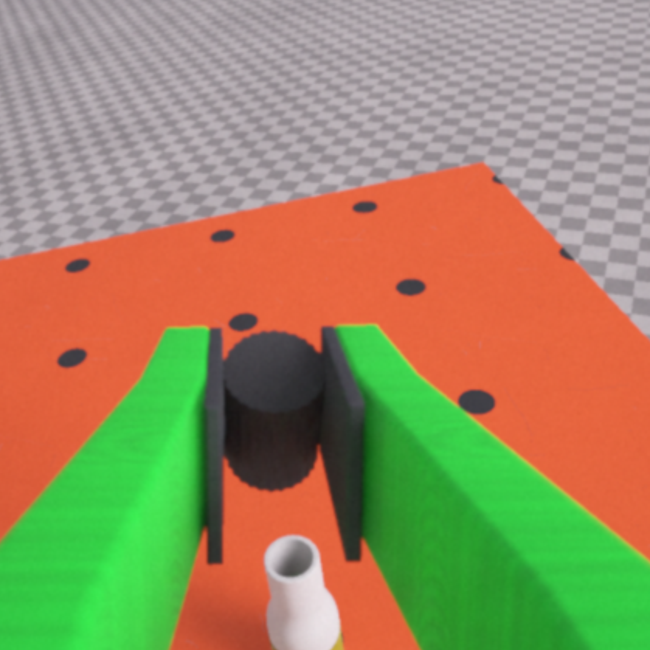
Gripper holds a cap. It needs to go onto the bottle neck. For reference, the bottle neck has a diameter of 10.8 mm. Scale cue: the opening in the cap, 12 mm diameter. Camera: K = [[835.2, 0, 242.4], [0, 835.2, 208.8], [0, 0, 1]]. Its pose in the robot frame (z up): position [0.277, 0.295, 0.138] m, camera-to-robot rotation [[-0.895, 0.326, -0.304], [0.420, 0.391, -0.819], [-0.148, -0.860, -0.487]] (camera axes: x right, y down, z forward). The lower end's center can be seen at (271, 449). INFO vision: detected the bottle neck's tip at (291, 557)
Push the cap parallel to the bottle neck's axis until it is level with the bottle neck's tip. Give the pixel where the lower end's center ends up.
(292, 568)

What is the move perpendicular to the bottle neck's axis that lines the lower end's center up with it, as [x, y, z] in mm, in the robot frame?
[-0.9, -2.3, 0.0]

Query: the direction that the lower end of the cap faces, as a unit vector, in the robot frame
[0.05, -0.23, -0.97]

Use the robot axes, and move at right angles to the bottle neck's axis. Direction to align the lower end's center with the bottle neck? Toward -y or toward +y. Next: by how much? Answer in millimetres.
-y, 2.3 mm

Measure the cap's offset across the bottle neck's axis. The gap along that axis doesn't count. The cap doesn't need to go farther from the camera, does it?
Yes, it does.

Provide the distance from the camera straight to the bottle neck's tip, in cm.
17.7 cm

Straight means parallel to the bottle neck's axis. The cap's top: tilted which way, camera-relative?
Toward the camera.

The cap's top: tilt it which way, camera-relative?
Away from the camera.

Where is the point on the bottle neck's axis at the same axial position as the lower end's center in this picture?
(269, 439)

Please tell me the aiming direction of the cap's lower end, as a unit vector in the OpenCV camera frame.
[0.00, 0.76, 0.65]

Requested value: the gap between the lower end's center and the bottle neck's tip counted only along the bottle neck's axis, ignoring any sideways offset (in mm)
31.9 mm

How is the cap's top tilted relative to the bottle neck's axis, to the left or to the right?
Right

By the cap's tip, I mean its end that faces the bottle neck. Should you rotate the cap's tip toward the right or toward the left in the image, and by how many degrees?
Toward the right, 7°

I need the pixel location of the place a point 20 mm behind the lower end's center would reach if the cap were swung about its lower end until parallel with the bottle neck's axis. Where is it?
(254, 361)
